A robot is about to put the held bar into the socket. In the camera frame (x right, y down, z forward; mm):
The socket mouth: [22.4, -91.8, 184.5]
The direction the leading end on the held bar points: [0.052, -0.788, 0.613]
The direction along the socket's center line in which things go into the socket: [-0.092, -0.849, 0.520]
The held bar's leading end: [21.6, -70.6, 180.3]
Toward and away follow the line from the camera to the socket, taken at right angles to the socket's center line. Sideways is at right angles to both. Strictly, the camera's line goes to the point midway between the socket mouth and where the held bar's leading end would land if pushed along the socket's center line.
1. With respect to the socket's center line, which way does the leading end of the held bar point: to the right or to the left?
right
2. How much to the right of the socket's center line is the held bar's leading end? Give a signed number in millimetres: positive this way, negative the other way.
-4.9
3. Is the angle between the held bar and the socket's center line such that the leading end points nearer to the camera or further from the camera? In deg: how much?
further, 9°
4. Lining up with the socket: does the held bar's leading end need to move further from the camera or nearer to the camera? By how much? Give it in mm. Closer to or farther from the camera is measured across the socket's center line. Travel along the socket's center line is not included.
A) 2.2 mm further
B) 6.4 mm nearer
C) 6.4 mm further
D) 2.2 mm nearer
B
